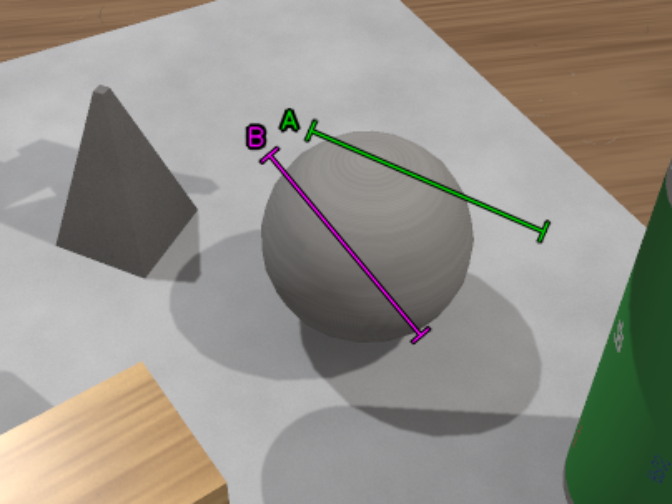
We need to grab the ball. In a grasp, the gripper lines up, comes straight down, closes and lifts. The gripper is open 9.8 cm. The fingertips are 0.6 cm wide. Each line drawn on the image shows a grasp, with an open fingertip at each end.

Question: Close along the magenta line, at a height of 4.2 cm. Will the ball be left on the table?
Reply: No.
